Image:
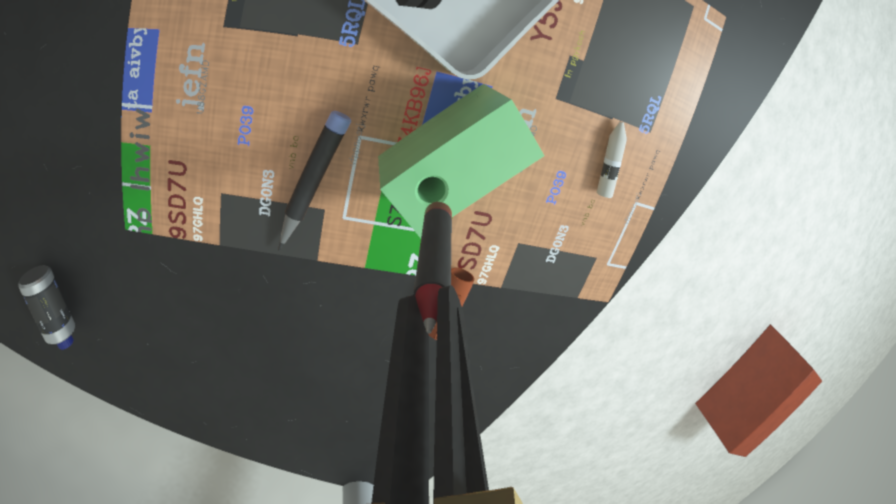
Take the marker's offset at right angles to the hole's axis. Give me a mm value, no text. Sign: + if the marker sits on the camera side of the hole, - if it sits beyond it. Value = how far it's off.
-2

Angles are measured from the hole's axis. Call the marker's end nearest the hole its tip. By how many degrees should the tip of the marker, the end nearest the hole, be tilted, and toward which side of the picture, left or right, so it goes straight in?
10° to the left
